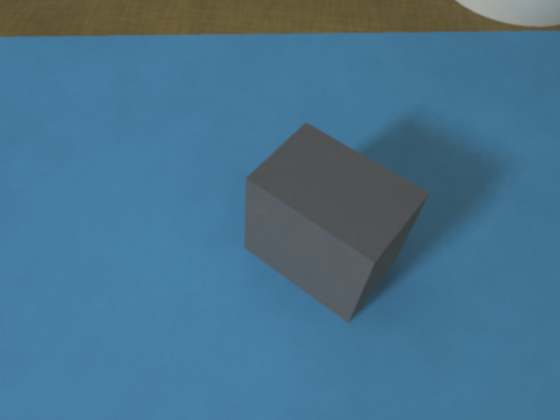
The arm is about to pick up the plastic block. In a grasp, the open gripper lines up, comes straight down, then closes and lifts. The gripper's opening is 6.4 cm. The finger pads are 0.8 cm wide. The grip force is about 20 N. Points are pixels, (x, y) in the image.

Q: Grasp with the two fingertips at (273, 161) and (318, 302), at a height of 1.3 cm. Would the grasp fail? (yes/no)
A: yes
